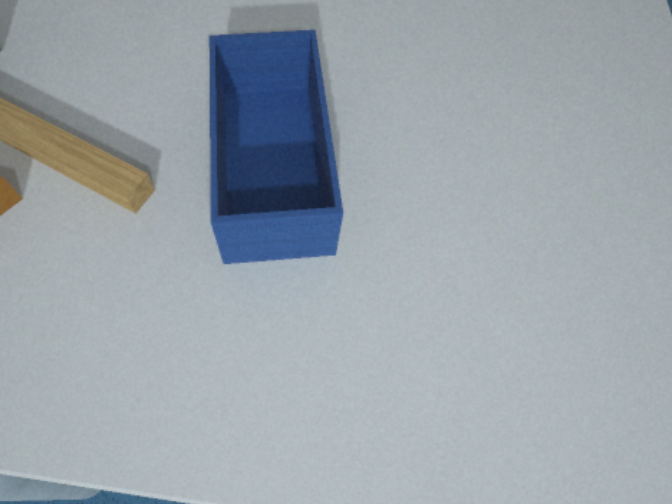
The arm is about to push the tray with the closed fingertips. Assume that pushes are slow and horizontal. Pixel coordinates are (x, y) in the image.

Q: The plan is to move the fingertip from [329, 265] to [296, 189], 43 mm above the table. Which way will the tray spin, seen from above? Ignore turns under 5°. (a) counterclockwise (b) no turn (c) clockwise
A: b
